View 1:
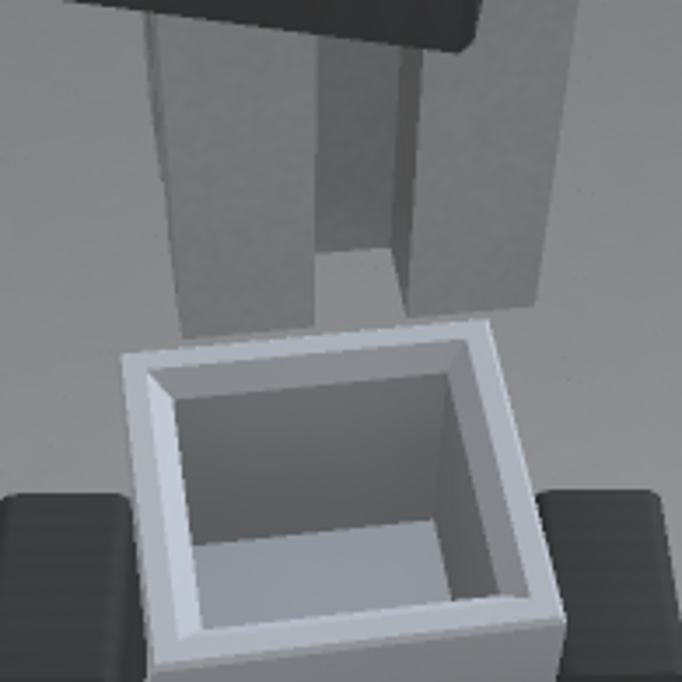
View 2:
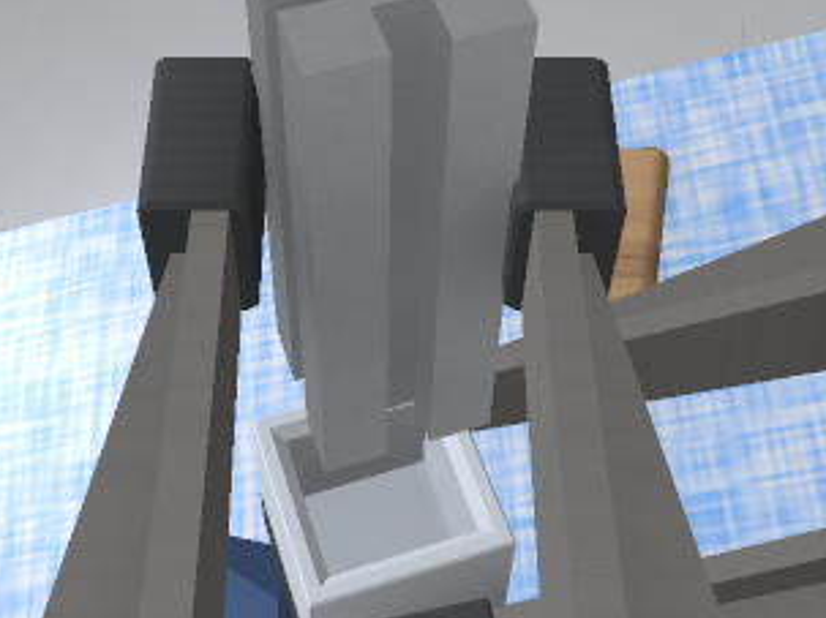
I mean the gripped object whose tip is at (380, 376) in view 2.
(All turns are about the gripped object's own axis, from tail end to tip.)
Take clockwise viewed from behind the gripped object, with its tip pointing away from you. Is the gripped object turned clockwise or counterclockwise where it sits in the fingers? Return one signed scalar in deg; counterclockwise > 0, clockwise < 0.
18
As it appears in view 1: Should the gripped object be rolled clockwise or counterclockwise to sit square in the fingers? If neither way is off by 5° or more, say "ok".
clockwise
